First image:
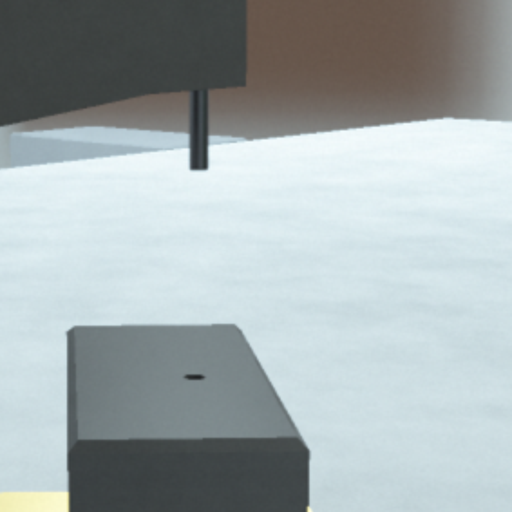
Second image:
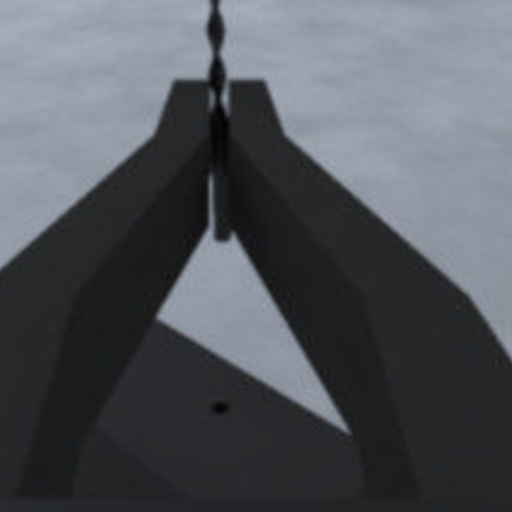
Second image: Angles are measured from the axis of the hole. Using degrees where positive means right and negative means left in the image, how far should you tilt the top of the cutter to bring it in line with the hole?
2°
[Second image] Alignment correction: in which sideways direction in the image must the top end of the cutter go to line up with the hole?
Right
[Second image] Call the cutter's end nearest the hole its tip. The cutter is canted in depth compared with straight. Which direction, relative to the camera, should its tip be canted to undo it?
Away from the camera
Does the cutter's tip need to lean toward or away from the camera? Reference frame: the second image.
It needs to lean away from the camera.
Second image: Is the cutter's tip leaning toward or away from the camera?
It's leaning toward the camera.
